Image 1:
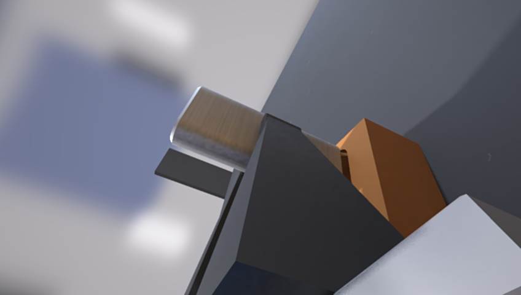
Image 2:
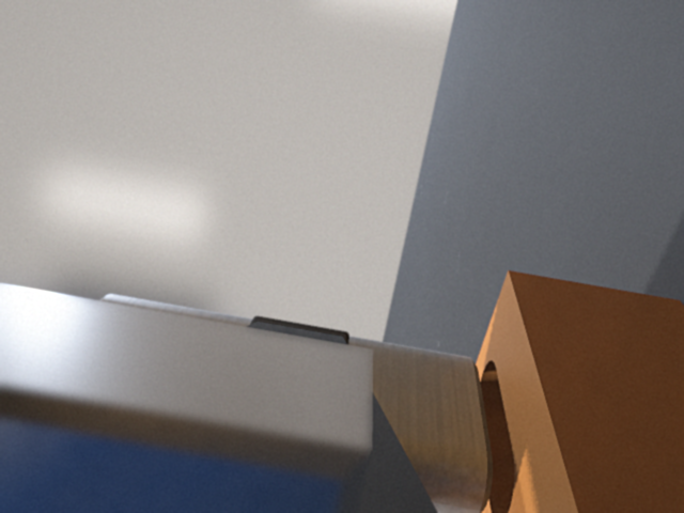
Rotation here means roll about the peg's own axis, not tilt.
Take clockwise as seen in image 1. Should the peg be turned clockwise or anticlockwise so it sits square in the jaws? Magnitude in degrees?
anticlockwise, 15°

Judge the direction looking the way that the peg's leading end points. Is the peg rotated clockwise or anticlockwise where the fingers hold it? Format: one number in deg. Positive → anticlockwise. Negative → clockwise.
-15
